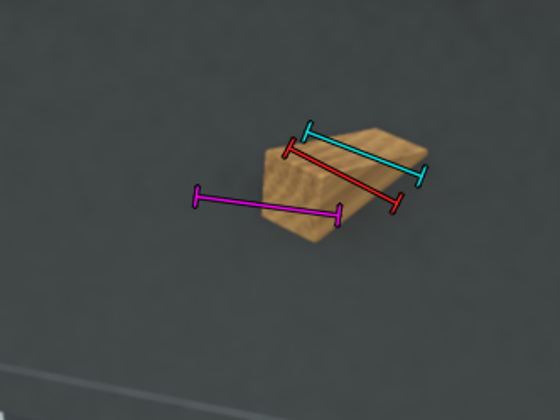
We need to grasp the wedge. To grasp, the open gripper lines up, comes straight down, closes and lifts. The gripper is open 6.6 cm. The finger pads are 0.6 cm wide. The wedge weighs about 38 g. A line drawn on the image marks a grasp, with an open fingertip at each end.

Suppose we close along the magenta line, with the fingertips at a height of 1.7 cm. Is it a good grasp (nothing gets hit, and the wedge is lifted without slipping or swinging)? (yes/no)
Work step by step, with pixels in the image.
Open fingertips: (196, 196) and (338, 215)
Way in: clear.
The fingers overlap it by 2.0 cm from their tips.
They only catch its edge, so the first finger pushes it aside.
Answer: no
